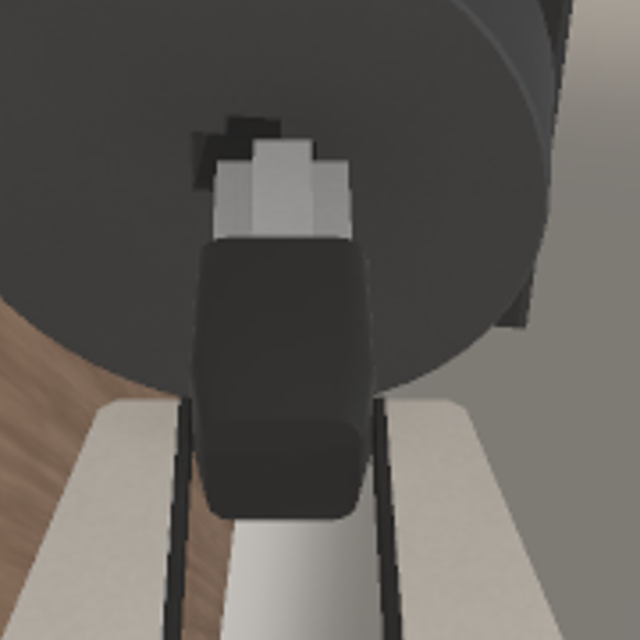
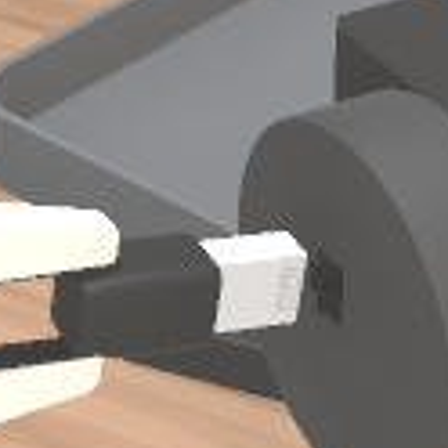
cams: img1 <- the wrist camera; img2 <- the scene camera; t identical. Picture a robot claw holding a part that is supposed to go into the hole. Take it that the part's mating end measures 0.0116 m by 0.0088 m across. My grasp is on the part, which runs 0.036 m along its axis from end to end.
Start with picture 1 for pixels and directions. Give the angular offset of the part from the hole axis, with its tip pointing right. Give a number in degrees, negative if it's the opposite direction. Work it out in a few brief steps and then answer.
Tip at (282, 190)
30 mm back along its center line: (282, 417)
If it were straight, that would be at (226, 432)
The difference has a component of 50.2 px right
At about 13.08 px/mm, that's 50.2 / 13.08 = 3.8 mm
Its tail end leans asin(3.8 / 30) = 7° that way, so its tip points left
Answer: -7

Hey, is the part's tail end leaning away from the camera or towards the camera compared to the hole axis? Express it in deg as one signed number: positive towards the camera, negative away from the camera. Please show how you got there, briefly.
Tip at (282, 190)
30 mm back along its center line: (282, 417)
If it were straight, that would be at (226, 432)
The difference has a component of 24.0 px towards the camera
At about 8.84 px/mm, that's 24.0 / 8.84 = 2.7 mm
Its tail end leans asin(2.7 / 30) = 5° that way, so its tip points away from the camera
Answer: 5

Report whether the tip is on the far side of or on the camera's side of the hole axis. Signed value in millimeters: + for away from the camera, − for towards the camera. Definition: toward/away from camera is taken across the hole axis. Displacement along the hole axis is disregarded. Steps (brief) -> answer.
Picture 1: tip at (282, 190), hole at (253, 166)
Picture 2: tip at (292, 276), hole at (329, 292)
Let g be the gap along the axis, d the offset away from picture 1's camera, and s the offset to the right in picture 1
s ≈ 3.1 mm
In picture 1 it looks 1.4 mm out along the axis: 0.62 g + 0.78 d - 0.01 s = 1.4
In picture 2 it looks 4.5 mm out along the axis: 0.9 g - 0.28 d - 0.35 s = 4.5
Solving: g = 5.4 mm, d = -2.5 mm
Answer: -2.5

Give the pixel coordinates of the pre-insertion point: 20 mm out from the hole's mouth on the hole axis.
(216, 310)

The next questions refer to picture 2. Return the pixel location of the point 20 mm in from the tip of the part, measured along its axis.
(168, 292)

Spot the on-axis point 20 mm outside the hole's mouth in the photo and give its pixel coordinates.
(210, 329)

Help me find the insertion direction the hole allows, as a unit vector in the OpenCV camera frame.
[0.91, -0.24, 0.34]

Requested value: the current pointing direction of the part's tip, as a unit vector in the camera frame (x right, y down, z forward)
[0.93, -0.08, 0.36]

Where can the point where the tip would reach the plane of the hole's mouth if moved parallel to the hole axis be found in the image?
(323, 266)

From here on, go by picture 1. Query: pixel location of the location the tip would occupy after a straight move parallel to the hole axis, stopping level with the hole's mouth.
(290, 154)

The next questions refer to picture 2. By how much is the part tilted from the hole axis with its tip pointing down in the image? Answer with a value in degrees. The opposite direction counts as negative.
9

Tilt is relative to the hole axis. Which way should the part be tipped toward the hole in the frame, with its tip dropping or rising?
rising
